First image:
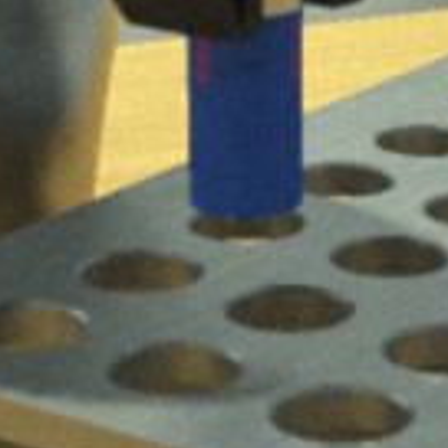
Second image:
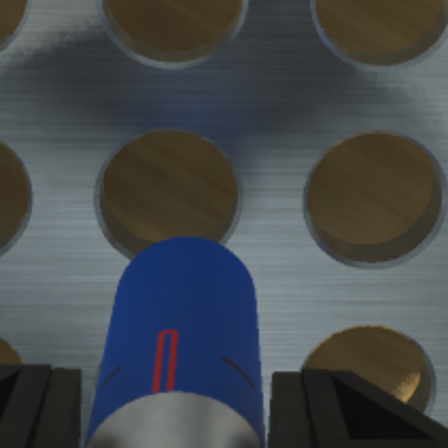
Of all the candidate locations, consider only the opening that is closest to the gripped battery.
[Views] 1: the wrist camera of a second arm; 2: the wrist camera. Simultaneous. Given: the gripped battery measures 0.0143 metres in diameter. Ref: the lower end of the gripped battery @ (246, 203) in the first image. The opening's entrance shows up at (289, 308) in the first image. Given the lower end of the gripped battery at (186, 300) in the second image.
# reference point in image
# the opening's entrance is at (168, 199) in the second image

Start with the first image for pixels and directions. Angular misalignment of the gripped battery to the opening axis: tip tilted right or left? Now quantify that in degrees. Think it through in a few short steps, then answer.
Tip at (246, 203)
10 mm back along its center line: (245, 127)
If it were straight, that would be at (245, 127)
The difference has a component of 0.5 px left
At about 8.07 px/mm, that's 0.5 / 8.07 = 0.1 mm
Its rear end leans asin(0.1 / 10) = 1° that way, so its tip points right
=> right, 1°

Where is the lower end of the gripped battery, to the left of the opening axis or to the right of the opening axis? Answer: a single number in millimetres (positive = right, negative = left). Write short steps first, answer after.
Tip at (246, 203), opening at (289, 308)
Gap along the axis ≈ 13.9 mm
Pushed straight in, it lands at (247, 305)
Its miss has a component of 42.0 px left
Scale that way ≈ 7.85 px/mm
Offset = 42.0 / 7.85 = 5.4 mm
=> -5.4

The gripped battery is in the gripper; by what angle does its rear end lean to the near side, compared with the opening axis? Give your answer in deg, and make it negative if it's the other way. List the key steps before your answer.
Tip at (246, 203)
10 mm back along its center line: (245, 127)
If it were straight, that would be at (245, 127)
The difference has a component of 0.5 px to the far side
At about 2.34 px/mm, that's 0.5 / 2.34 = 0.2 mm
Its rear end leans asin(0.2 / 10) = 1° that way, so its tip points to the near side
=> -1
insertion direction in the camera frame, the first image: [-0.02, 0.94, 0.35]
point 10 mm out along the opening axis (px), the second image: (164, 238)
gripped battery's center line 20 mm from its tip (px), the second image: (177, 428)
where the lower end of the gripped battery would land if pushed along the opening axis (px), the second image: (188, 239)
